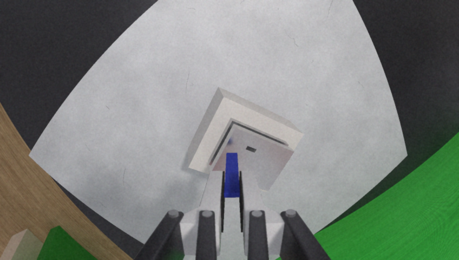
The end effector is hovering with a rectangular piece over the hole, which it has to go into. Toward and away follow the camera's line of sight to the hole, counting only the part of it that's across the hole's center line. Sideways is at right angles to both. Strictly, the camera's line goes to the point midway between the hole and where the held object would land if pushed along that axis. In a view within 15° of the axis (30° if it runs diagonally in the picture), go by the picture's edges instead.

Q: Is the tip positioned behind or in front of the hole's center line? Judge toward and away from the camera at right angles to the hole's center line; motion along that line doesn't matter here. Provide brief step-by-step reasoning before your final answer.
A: Tip at (231, 154), hole at (251, 149)
Gap along the axis ≈ 10.5 mm
Pushed straight in, it lands at (229, 148)
Its miss has a component of 9.2 px toward the viewer
Scale that way ≈ 0.94 px/mm
Offset = 9.2 / 0.94 = 9.8 mm
Answer: In front
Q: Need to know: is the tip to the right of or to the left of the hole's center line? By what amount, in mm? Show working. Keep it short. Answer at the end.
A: Tip at (231, 154), hole at (251, 149)
Gap along the axis ≈ 10.5 mm
Pushed straight in, it lands at (229, 148)
Its miss has a component of 19.3 px to the left
Scale that way ≈ 1.11 px/mm
Offset = 19.3 / 1.11 = 17.4 mm
Answer: 17.4 mm left
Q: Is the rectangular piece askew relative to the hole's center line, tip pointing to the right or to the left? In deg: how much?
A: 6° right
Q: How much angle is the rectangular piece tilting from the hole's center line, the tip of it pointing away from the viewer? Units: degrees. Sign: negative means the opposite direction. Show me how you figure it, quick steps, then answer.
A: Tip at (231, 154)
50 mm back along its center line: (232, 182)
If it were straight, that would be at (245, 191)
The difference has a component of 12.1 px toward the viewer
At about 1.14 px/mm, that's 12.1 / 1.14 = 10.6 mm
Its rear end leans asin(10.6 / 50) = 12° that way, so its tip points away from the viewer
Answer: 12
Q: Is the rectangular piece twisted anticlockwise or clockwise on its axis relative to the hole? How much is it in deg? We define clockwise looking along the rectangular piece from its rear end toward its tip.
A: Unclear from this view: somewhere between 19° anticlockwise and 46° anticlockwise. I'd look again from closer, or from another side.
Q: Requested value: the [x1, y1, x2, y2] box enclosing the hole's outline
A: [245, 145, 256, 152]
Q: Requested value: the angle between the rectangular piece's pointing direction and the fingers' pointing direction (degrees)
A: 0
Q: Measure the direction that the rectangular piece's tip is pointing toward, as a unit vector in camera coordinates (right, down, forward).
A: [0.00, -0.27, 0.96]
